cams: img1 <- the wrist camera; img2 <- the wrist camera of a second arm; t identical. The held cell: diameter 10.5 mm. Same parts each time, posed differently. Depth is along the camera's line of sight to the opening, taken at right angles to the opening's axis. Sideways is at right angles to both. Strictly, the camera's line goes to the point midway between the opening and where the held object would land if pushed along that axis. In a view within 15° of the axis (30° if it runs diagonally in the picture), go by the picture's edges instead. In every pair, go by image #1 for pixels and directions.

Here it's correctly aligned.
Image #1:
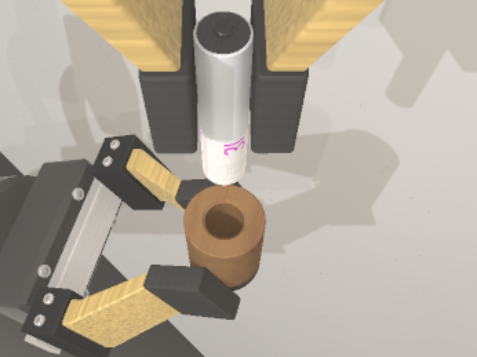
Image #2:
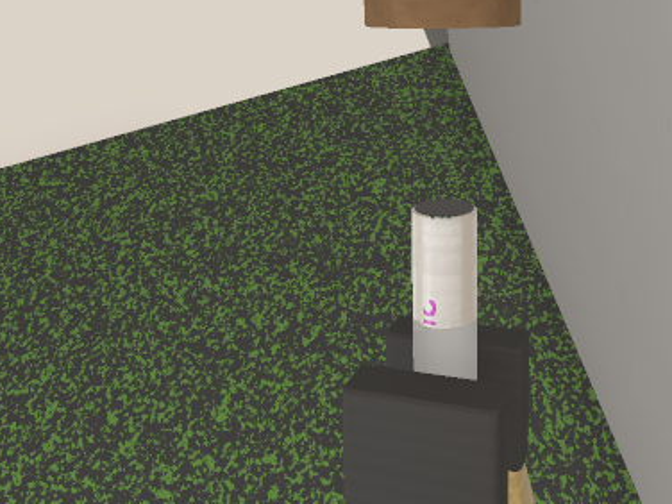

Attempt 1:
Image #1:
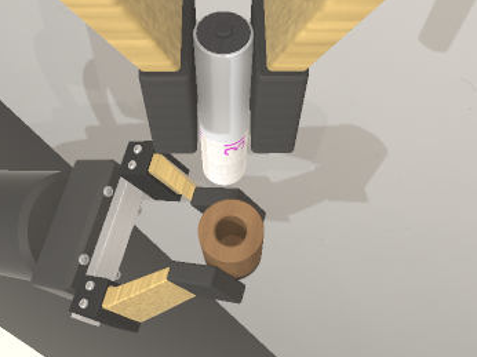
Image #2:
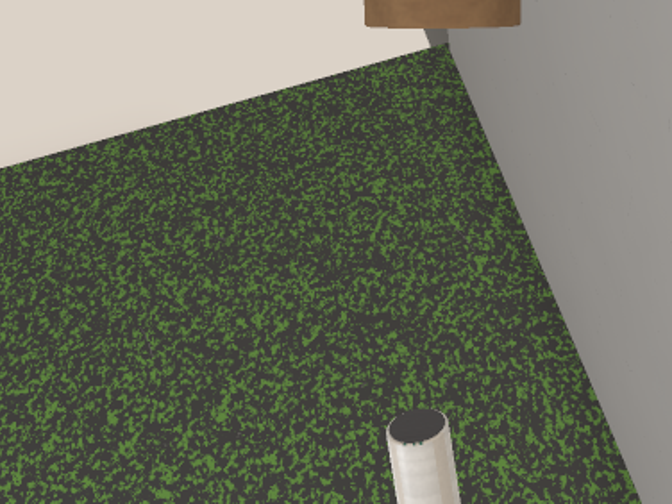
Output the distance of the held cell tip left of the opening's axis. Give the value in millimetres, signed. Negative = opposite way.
0
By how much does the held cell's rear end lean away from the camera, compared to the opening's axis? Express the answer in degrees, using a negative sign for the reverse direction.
7
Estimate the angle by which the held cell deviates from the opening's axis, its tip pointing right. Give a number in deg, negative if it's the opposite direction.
-2
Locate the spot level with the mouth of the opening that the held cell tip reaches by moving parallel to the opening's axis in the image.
(230, 243)
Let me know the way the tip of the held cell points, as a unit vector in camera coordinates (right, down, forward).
[0.00, 0.39, 0.92]

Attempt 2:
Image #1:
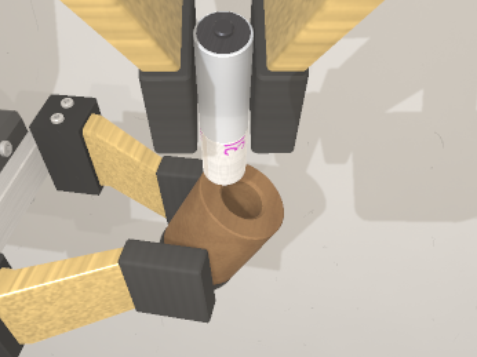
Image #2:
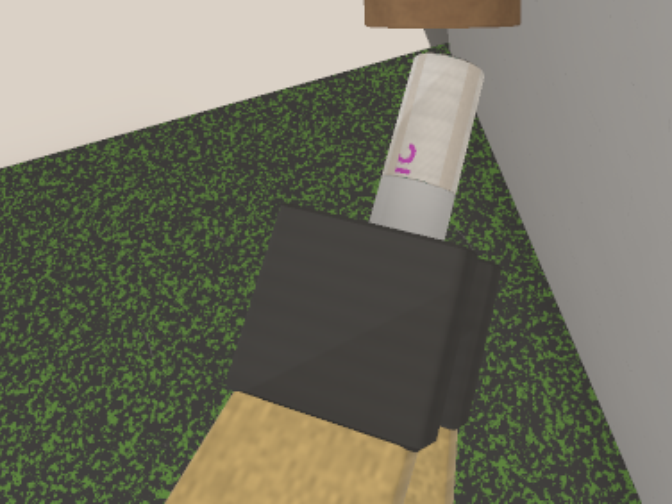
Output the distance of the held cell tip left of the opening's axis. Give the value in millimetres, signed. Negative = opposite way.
8
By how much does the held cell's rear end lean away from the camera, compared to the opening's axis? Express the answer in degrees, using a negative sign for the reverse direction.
-21
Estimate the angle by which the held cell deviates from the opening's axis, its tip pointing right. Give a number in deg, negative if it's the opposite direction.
17
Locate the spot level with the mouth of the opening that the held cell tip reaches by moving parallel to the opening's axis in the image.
(215, 180)
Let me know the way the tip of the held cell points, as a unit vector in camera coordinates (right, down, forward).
[0.00, 0.39, 0.92]
